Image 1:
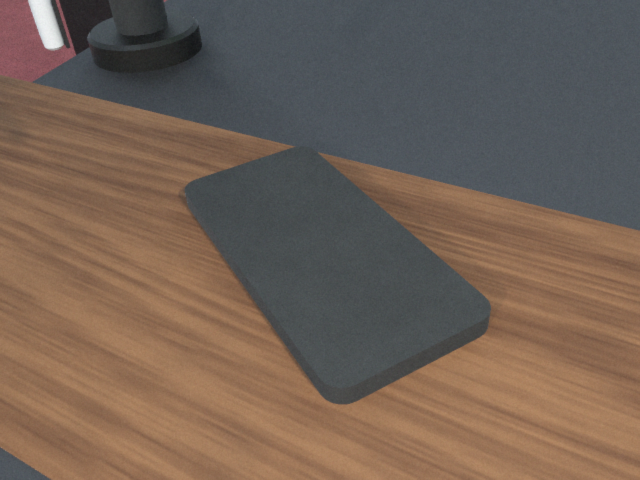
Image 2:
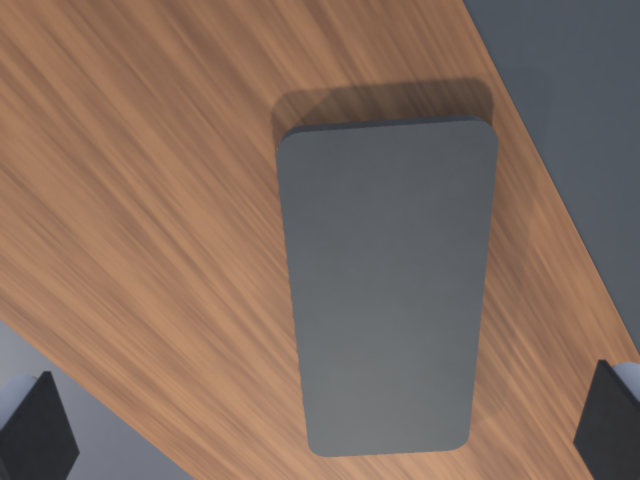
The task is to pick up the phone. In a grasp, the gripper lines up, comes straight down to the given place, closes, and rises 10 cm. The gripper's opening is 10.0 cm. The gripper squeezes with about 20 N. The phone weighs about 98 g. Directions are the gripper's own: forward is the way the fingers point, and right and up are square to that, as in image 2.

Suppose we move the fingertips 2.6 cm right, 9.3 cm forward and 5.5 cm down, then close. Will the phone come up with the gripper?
No

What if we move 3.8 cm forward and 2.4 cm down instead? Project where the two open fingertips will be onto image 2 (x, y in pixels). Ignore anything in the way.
[150, 370] and [498, 362]

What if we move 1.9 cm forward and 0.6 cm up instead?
[100, 328] and [546, 319]

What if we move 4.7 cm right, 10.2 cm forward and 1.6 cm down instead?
[312, 241] and [565, 236]

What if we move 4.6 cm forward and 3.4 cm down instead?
[163, 378] and [485, 372]

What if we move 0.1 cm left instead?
[60, 413] and [577, 402]
